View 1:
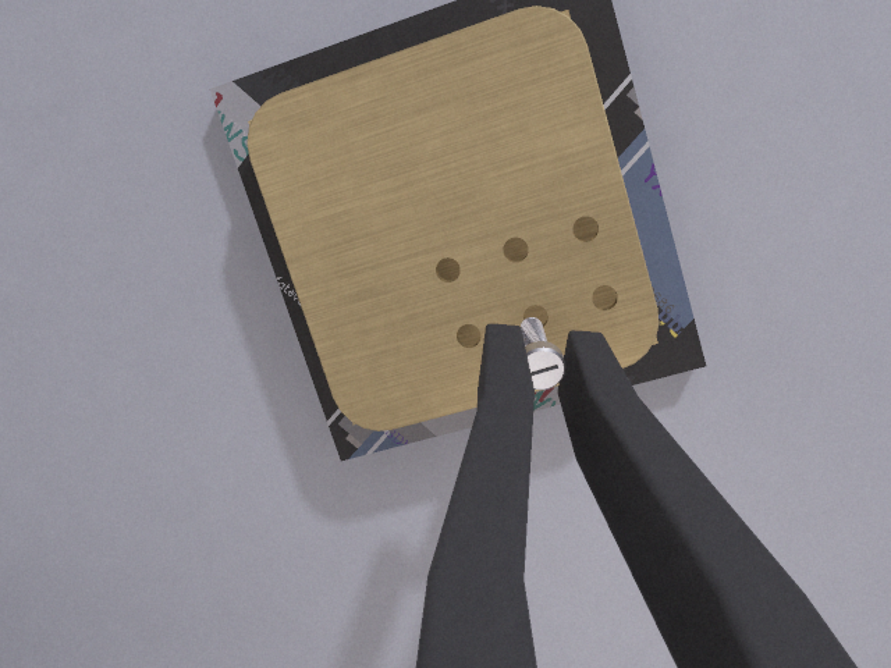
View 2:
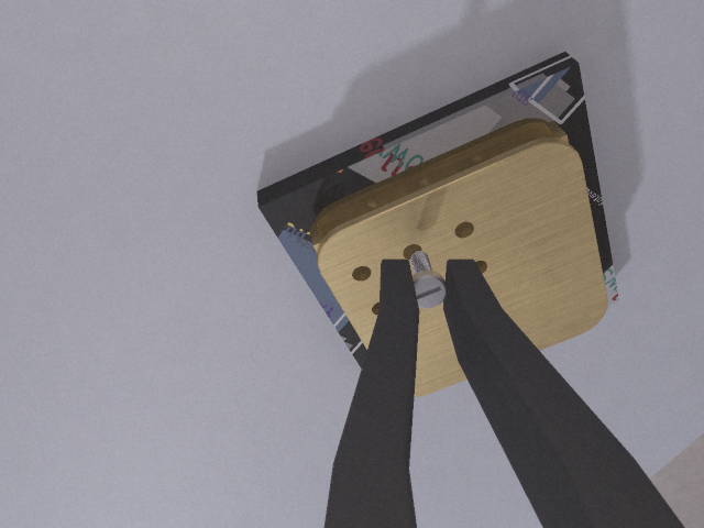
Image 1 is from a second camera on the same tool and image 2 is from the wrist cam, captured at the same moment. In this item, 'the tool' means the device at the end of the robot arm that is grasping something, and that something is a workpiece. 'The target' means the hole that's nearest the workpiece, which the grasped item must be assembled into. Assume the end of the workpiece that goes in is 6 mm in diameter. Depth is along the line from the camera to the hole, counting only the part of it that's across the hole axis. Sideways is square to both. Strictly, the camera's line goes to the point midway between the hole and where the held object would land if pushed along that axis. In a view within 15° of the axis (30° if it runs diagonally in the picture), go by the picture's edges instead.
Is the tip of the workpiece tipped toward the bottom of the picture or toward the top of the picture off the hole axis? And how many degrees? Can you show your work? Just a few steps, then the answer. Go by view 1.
Tip at (531,326)
20 mm back along its center line: (540,362)
If it were straight, that would be at (529,344)
The difference has a component of 19.0 px toward the bottom of the picture
At about 4.08 px/mm, that's 19.0 / 4.08 = 4.7 mm
Its rear end leans asin(4.7 / 20) = 14° that way, so its tip points toward the top of the picture
So: Up, 14°

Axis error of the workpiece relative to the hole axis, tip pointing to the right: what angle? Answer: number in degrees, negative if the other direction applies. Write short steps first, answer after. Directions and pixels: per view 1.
Tip at (531,326)
20 mm back along its center line: (540,362)
If it were straight, that would be at (529,344)
The difference has a component of 10.7 px to the right
At about 4.23 px/mm, that's 10.7 / 4.23 = 2.5 mm
Its rear end leans asin(2.5 / 20) = 7° that way, so its tip points to the left
So: -7

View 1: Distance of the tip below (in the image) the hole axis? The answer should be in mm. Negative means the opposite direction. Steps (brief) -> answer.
Tip at (531,326), hole at (535,317)
Gap along the axis ≈ 5.7 mm
Pushed straight in, it lands at (531,322)
Its miss has a component of 5.2 px toward the bottom of the picture
Scale that way ≈ 3.65 px/mm
Offset = 5.2 / 3.65 = 1.4 mm
So: 1.4

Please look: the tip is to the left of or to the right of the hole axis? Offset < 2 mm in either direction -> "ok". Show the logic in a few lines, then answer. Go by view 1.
Tip at (531,326), hole at (535,317)
Gap along the axis ≈ 5.7 mm
Pushed straight in, it lands at (531,322)
Its miss has a component of 4.1 px to the left
Scale that way ≈ 3.75 px/mm
Offset = 4.1 / 3.75 = 1.1 mm
So: ok

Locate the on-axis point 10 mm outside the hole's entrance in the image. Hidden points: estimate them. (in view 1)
(535,324)

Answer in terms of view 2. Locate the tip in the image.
(419,258)

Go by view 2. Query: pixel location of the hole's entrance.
(412,252)

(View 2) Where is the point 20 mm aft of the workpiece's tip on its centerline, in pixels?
(426,287)

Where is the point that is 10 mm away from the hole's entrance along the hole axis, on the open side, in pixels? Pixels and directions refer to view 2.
(419,270)

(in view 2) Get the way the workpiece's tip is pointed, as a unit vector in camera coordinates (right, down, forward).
[-0.01, -0.44, 0.90]

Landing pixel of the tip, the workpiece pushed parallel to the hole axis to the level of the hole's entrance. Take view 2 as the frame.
(415,248)
